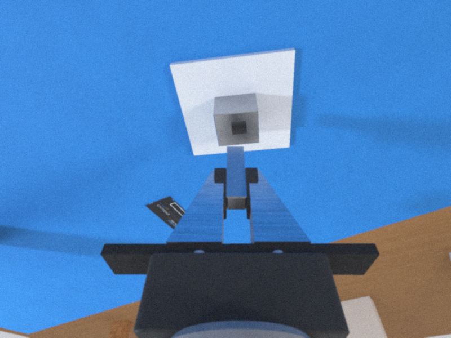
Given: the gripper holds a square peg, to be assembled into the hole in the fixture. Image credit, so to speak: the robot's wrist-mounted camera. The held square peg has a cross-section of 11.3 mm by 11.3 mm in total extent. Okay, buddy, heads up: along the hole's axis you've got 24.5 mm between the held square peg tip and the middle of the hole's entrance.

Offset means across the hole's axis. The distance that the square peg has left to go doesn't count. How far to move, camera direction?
3.2 mm toward the camera.
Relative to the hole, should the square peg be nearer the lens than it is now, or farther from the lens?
Nearer
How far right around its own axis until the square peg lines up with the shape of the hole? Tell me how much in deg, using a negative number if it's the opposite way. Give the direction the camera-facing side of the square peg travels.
-6
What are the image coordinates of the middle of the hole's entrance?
(238, 127)
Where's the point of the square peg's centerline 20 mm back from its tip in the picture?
(235, 172)
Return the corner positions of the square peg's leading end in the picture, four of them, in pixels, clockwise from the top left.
(228, 146), (242, 146), (242, 157), (228, 157)
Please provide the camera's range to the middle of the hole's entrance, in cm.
19.6 cm
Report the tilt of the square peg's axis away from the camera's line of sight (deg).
40
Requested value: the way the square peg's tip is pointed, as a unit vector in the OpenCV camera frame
[0.01, -0.69, 0.73]
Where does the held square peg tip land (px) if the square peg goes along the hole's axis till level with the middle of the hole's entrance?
(234, 131)
